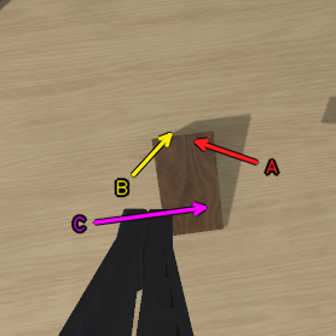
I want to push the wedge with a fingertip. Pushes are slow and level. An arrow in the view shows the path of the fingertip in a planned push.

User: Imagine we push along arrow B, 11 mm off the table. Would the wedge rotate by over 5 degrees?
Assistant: Yes
